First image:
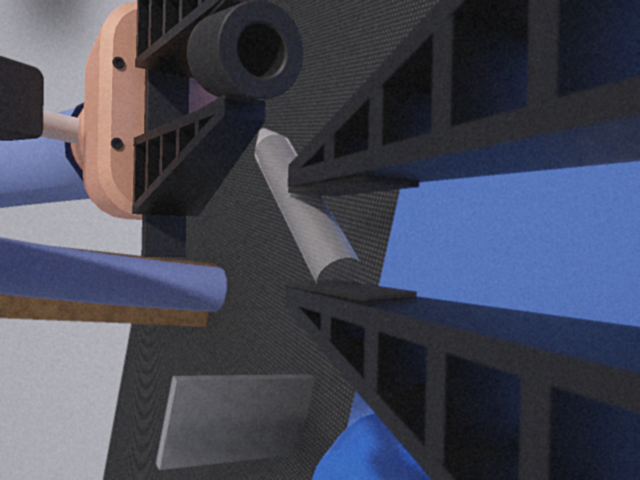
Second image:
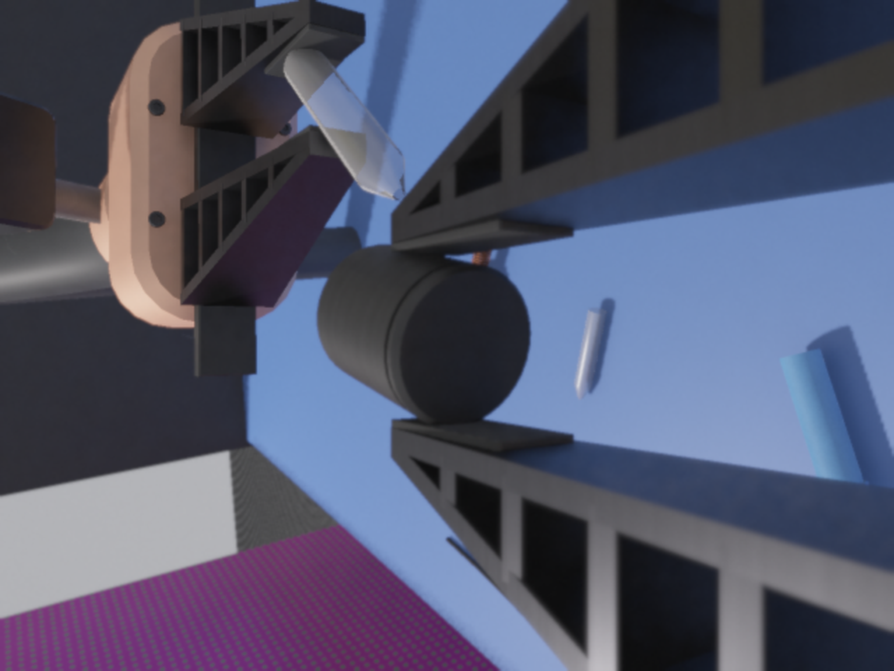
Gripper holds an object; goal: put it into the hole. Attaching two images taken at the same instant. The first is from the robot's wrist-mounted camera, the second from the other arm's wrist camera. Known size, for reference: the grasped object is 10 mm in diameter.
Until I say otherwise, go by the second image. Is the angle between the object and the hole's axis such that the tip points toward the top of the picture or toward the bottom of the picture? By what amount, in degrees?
28° down
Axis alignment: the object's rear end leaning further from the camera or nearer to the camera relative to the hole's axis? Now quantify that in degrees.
6° nearer
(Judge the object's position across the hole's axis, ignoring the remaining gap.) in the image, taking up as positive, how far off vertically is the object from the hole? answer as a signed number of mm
+21.4 mm
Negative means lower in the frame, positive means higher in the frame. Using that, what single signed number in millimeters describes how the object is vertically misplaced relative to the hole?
+21.4 mm
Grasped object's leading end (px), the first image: (263, 132)
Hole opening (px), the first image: (262, 50)
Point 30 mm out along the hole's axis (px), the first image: (319, 40)
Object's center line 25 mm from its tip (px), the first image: (292, 187)
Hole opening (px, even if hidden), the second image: (380, 313)
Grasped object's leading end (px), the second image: (399, 194)
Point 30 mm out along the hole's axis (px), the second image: (317, 287)
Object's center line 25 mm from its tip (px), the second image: (350, 128)
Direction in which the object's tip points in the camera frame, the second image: [0.43, 0.65, -0.62]
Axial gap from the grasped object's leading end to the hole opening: 1.5 mm
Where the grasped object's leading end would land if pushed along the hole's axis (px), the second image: (403, 195)
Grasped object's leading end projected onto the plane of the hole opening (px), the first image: (261, 132)
